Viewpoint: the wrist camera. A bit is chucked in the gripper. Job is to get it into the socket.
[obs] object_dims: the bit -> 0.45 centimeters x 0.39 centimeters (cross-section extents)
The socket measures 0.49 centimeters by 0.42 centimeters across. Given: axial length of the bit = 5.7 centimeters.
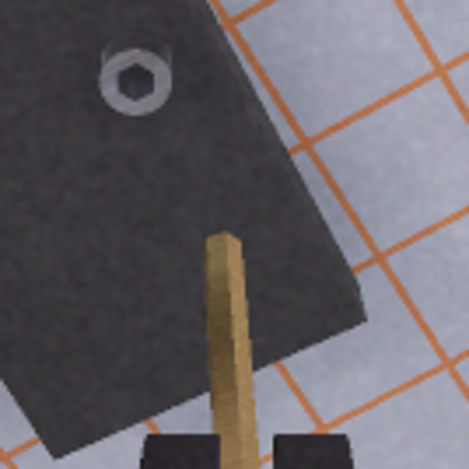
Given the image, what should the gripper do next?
Tilt the bit's tail end 7° toward the camera, pivoting on its tip. Twist it 7° counterclockwise, as seen from its tail end. Move the bit 9 mm left and 15 mm toward the camera. Then slide it straight in.

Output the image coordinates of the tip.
(221, 246)

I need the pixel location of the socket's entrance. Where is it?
(135, 82)

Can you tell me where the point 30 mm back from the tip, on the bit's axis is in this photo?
(235, 441)

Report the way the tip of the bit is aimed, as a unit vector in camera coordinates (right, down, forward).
[-0.06, -0.43, 0.90]

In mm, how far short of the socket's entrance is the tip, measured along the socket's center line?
11 mm

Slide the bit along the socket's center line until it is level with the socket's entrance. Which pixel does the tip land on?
(218, 196)

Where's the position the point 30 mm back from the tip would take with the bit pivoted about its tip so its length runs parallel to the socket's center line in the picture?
(233, 412)

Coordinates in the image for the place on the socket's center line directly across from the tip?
(134, 126)

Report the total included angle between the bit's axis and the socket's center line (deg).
7°
